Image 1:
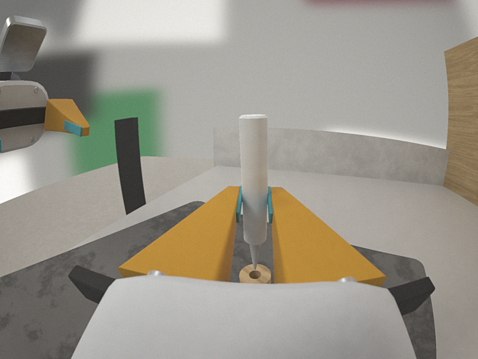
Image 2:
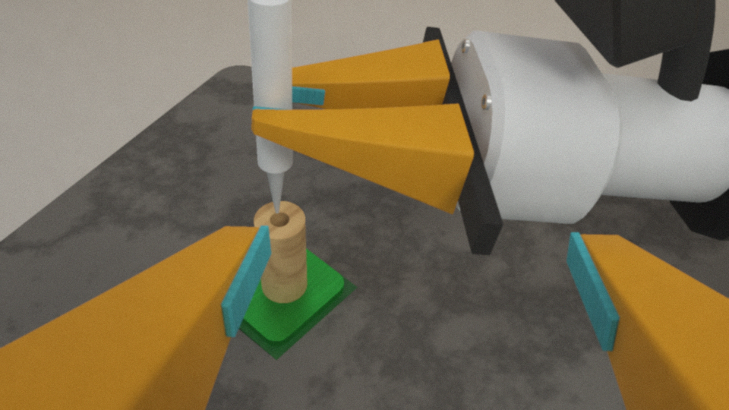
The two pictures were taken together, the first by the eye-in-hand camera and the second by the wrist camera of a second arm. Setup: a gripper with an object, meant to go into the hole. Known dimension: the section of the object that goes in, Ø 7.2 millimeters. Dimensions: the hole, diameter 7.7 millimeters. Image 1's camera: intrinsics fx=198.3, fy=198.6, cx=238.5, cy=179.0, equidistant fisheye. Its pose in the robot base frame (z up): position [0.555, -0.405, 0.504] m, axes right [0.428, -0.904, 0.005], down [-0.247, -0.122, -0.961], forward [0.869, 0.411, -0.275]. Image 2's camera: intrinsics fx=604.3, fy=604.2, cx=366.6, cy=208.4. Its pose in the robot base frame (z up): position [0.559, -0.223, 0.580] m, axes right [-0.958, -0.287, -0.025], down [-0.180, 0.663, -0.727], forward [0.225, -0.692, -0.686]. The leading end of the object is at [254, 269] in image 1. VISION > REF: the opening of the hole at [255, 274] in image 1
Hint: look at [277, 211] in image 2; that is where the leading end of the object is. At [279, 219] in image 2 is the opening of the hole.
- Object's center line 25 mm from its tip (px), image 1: [255, 238]
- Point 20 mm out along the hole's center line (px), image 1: [254, 251]
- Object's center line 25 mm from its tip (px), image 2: [275, 163]
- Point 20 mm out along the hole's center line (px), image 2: [276, 183]
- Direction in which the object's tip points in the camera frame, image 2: [-0.08, 0.70, 0.71]
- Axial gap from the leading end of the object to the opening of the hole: 4 mm
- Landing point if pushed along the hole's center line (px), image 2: [277, 219]
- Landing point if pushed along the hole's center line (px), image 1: [255, 273]
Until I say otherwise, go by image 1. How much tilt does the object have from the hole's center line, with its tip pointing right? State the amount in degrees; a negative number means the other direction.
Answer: -2.0
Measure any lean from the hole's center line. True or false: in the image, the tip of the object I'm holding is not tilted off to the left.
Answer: False
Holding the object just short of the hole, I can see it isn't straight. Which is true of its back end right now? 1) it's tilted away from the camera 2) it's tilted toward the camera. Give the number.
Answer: 2
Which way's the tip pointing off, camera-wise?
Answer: Away from the camera.
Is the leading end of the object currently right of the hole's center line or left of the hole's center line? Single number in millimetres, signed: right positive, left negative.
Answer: 0
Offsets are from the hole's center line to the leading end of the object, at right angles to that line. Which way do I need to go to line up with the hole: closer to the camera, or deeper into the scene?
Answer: Closer to the camera.
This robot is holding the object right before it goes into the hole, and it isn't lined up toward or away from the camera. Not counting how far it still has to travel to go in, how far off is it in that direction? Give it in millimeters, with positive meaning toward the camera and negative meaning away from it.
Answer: -1 mm
